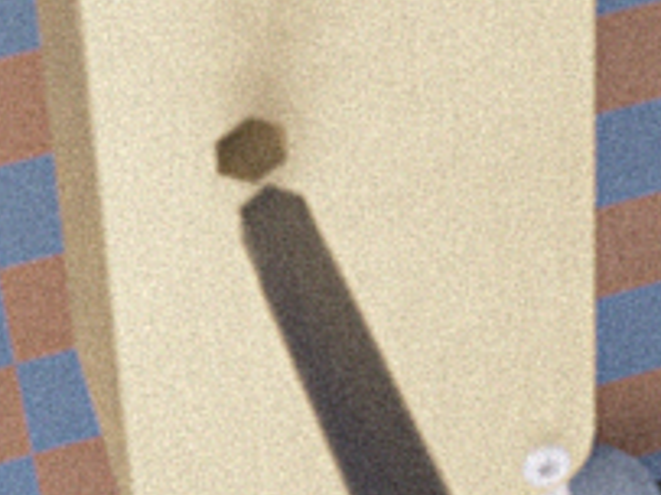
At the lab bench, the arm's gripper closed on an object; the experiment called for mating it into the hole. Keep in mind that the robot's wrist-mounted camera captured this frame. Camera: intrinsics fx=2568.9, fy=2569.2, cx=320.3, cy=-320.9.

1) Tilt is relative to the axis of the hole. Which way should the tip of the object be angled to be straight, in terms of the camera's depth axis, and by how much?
Toward the camera, 9.1°

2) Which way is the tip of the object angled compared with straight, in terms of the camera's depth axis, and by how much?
Away from the camera, 9.1°

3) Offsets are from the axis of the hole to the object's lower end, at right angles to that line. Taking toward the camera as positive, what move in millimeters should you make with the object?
4.7 mm

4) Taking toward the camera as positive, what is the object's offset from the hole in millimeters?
-4.7 mm
